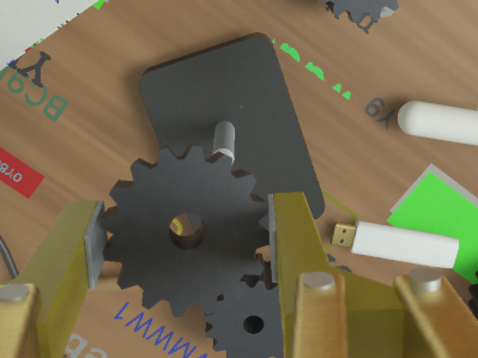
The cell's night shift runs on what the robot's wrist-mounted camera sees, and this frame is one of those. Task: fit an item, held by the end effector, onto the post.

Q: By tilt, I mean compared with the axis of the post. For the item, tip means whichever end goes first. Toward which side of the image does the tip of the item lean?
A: Left

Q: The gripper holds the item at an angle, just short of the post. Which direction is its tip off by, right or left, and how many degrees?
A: Left, 3.4 degrees

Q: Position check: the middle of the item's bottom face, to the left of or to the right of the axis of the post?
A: left

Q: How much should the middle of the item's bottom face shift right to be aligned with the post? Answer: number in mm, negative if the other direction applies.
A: 7.5

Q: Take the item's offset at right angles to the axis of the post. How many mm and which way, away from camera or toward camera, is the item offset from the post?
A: 7.8 mm toward the camera.

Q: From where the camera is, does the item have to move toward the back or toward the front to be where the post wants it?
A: back

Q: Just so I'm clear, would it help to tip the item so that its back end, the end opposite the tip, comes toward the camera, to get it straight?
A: No

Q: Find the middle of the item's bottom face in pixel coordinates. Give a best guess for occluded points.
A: (184, 219)

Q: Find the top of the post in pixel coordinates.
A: (223, 159)

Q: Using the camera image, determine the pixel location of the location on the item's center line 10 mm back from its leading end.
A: (185, 225)

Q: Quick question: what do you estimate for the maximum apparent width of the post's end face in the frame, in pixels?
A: 17

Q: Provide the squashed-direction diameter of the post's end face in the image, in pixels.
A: 16

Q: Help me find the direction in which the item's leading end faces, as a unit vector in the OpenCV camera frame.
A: [-0.11, -0.01, 0.99]

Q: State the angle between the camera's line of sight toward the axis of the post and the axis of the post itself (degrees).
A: 19.6

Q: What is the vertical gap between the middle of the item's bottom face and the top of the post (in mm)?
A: 60.7

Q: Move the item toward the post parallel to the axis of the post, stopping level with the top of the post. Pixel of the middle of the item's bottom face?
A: (198, 130)
